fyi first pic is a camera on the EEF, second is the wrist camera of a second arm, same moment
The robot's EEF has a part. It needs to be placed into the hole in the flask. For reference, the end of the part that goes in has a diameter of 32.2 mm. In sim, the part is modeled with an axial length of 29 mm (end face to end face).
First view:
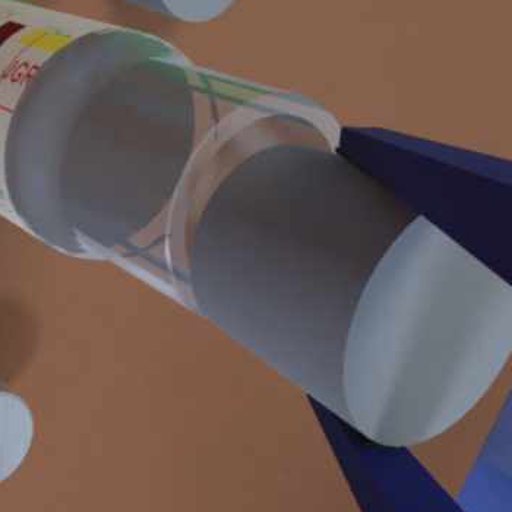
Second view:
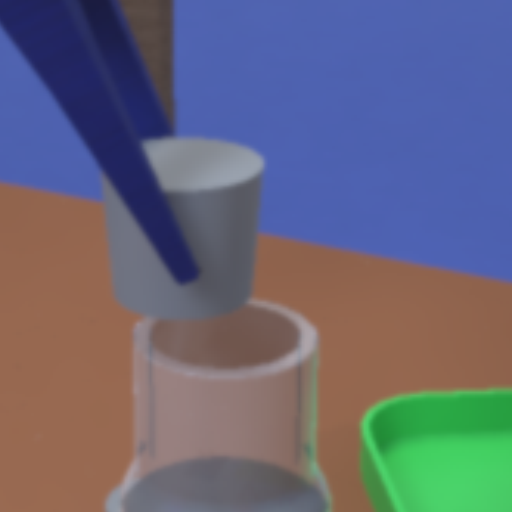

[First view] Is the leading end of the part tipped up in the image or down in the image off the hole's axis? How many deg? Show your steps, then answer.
Leading end at (268, 240)
20 mm back along its center line: (381, 292)
If it were straight, that would be at (381, 292)
The difference has a component of 0.0 px up in the image
At about 7.61 px/mm, that's 0.0 / 7.61 = 0.0 mm
Its tail end leans asin(0.0 / 20) = 0° that way
=> 0°
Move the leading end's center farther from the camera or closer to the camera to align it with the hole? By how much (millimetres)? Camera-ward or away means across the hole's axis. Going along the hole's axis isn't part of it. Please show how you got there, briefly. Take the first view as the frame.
The first view: leading end at (268, 240), hole at (264, 212)
The second view: leading end at (182, 290), hole at (224, 333)
Let g be the gap along the axis, d the offset away from the first view's camera, and s the offset downward in the first view
s ≈ 3.7 mm
In the first view it looks 2.1 mm out along the axis: 0.76 g + 0.65 d - 0.01 s = 2.1
In the second view it looks 9.2 mm out along the axis: 0.9 g - 0.2 d - 0.39 s = 9.2
Solving: g = 10.0 mm, d = -8.4 mm
=> farther, 8.4 mm
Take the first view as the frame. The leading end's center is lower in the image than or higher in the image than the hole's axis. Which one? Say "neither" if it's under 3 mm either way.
lower
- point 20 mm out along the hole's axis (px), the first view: (366, 256)
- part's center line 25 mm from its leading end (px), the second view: (181, 181)
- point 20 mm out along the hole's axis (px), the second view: (225, 248)
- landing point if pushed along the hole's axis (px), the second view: (183, 332)
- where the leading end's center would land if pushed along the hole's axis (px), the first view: (221, 218)
